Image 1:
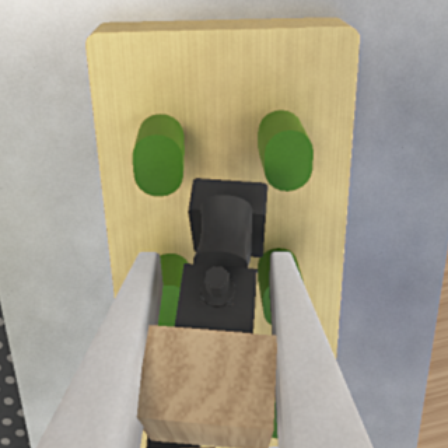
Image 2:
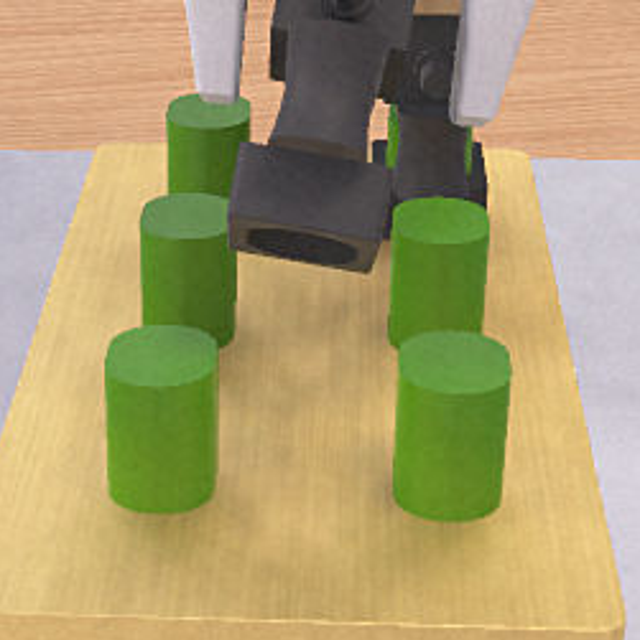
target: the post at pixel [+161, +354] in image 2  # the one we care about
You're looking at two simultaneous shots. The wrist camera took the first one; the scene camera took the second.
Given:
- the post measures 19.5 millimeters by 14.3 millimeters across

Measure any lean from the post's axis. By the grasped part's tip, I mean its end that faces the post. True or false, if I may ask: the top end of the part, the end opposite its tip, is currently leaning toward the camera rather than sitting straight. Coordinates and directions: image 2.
False

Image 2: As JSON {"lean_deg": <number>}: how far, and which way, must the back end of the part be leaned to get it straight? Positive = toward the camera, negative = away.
{"lean_deg": 31}

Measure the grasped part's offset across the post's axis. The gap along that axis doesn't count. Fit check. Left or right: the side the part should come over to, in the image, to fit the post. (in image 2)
Left

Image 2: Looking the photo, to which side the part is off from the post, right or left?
Right

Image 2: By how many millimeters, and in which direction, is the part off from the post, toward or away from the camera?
5.4 mm away from the camera

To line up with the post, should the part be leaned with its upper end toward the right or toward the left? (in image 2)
Its upper end should be leaned toward the left.

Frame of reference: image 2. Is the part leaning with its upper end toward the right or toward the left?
Its upper end is leaning toward the right.
